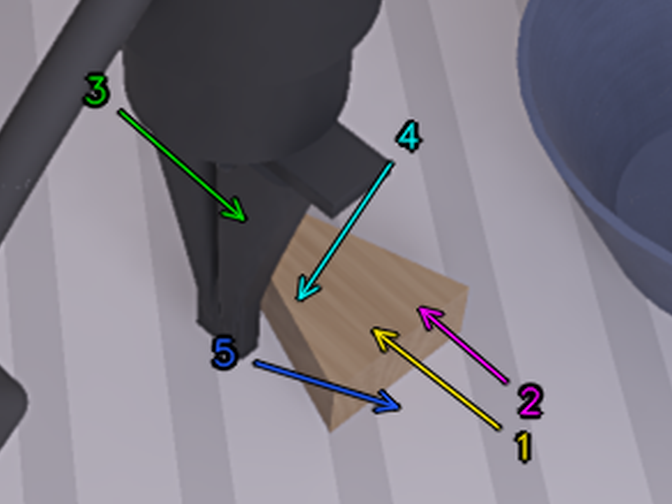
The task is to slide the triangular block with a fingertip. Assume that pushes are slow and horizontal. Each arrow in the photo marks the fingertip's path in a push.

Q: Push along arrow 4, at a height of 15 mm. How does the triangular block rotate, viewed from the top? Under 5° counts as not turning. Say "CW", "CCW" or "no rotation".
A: CCW
